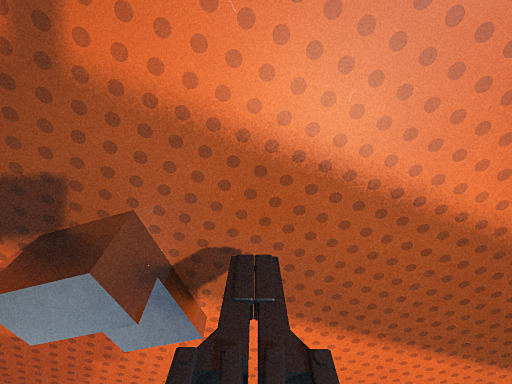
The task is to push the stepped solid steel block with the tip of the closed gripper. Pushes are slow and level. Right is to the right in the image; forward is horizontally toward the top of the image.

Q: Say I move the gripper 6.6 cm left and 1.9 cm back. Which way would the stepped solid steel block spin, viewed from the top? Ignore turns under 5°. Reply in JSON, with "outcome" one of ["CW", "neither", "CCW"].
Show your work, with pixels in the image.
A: The push goes from (254, 264) to (128, 288).
In the image, it goes mostly left.
The center of mass is at (110, 290). Projected to the push's height, it's at (106, 296).
The push's line passes through the center of mass.
Pushing left, through the center of mass, slides it with almost no turn.
Answer: {"outcome": "neither"}

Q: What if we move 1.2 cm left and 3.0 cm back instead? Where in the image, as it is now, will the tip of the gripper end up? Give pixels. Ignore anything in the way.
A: (232, 303)

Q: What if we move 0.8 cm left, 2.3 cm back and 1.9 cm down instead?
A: (241, 267)
